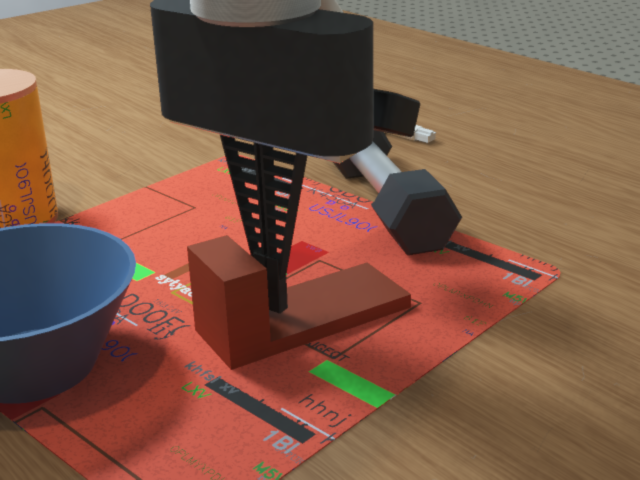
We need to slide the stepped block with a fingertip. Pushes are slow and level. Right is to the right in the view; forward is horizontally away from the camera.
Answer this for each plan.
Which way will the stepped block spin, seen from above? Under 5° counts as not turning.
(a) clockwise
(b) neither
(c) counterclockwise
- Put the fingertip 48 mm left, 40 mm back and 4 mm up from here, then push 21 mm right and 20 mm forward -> b
